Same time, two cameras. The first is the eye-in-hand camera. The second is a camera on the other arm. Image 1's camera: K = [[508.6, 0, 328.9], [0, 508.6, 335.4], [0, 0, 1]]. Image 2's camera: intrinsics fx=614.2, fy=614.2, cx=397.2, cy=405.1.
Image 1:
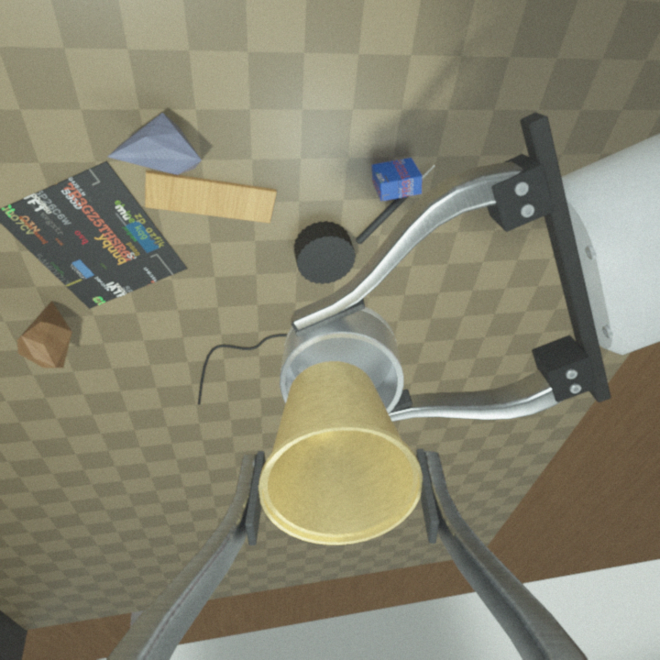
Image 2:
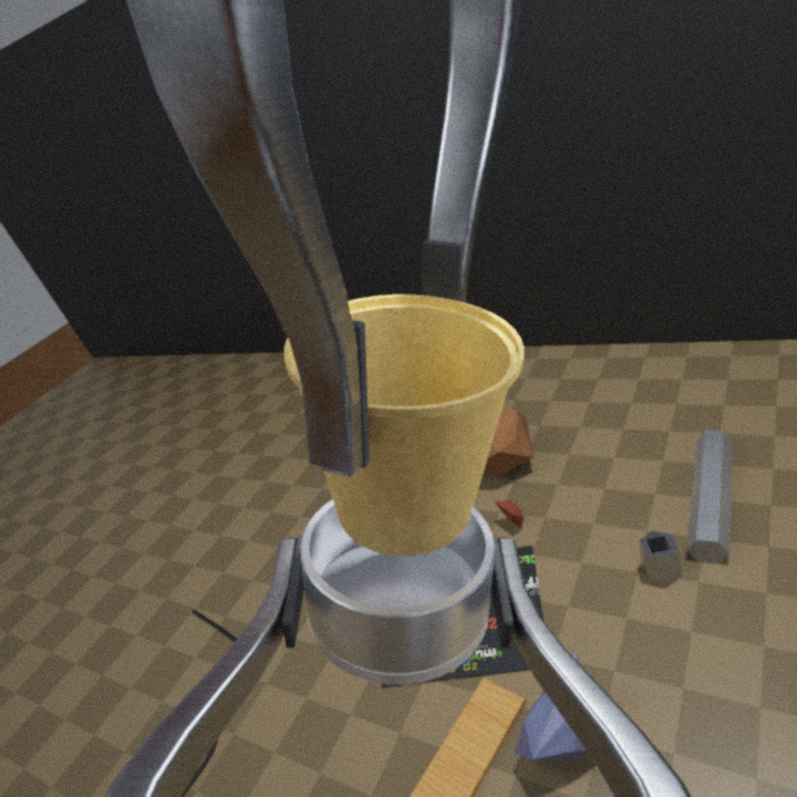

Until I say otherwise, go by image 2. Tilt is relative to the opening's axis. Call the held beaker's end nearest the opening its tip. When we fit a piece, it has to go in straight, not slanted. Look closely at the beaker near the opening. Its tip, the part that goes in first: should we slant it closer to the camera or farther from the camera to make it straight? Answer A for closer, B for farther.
A
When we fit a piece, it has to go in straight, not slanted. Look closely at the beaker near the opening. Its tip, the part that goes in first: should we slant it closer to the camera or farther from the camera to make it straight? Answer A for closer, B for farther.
A
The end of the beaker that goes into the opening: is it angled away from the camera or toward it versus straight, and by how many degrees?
Away from the camera, 3.9°
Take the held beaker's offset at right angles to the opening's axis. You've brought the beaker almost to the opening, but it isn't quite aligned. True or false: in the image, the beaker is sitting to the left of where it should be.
False
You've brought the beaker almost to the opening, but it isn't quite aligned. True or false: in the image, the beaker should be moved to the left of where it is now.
True
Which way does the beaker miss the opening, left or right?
right
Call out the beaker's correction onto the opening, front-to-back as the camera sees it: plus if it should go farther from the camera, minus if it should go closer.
-3.4 mm
